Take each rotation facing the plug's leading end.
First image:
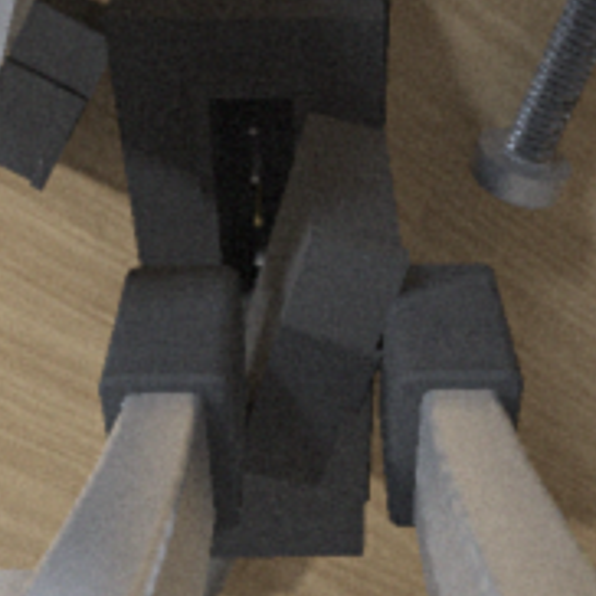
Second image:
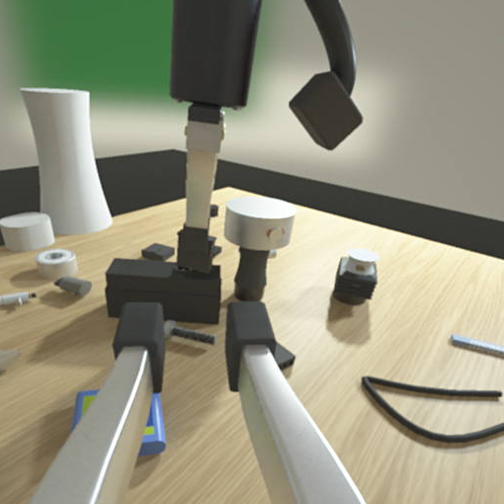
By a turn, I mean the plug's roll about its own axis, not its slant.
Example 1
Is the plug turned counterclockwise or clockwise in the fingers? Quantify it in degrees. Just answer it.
16.7 degrees counterclockwise
